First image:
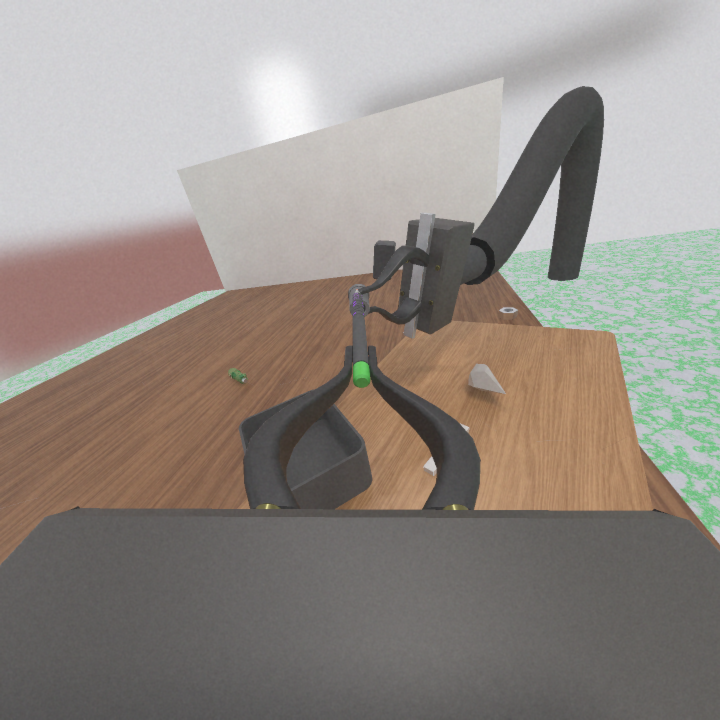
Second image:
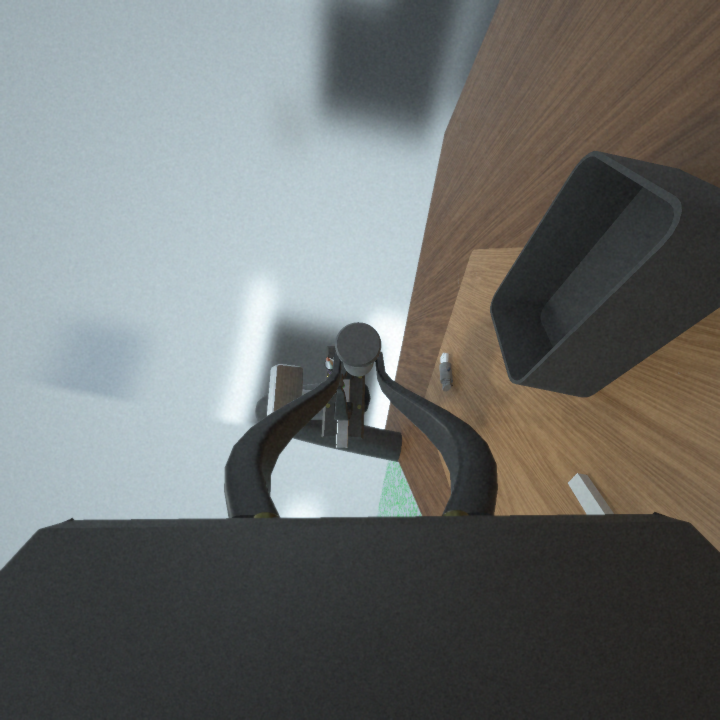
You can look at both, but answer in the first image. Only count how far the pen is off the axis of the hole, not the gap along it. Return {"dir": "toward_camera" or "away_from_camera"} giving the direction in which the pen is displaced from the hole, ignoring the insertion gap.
{"dir": "toward_camera"}
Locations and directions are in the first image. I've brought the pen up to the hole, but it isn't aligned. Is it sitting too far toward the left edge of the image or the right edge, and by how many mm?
The left edge, 1.1 mm
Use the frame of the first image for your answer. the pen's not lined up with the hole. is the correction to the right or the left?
to the right
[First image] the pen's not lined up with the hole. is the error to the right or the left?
to the left
